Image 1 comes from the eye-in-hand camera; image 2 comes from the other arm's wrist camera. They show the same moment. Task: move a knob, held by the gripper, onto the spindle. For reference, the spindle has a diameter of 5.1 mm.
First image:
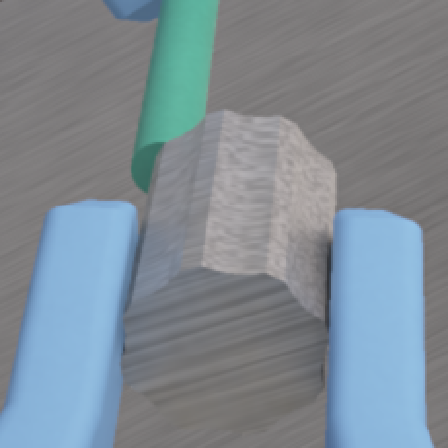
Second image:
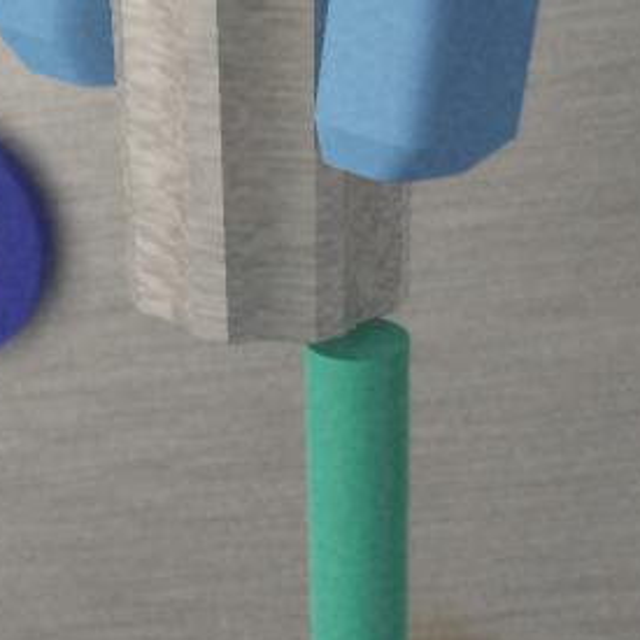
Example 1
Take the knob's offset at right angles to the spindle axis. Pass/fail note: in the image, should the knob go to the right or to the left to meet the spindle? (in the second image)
To the right
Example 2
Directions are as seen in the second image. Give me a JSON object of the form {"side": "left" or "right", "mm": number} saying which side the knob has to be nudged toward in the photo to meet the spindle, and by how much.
{"side": "right", "mm": 4.2}
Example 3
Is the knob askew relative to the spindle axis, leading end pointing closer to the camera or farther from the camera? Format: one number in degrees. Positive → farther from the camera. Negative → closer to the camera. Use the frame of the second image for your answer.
1
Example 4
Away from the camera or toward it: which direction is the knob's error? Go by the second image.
Away from the camera.
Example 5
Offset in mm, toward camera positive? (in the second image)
-4.5 mm
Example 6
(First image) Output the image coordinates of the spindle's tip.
(164, 170)
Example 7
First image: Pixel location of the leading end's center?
(244, 187)
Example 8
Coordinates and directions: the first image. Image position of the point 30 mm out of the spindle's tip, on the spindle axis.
(122, 445)
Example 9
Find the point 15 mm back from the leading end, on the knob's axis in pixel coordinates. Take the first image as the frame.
(229, 309)
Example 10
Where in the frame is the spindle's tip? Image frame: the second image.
(357, 338)
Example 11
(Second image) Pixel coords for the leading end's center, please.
(269, 285)
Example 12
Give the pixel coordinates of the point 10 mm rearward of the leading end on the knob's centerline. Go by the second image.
(265, 90)
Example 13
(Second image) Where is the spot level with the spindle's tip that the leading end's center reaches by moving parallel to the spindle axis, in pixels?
(270, 300)
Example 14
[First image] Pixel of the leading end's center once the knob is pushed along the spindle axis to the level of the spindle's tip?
(244, 181)
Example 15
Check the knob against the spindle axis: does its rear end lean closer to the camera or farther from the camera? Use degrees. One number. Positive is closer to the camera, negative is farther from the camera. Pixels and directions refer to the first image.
0
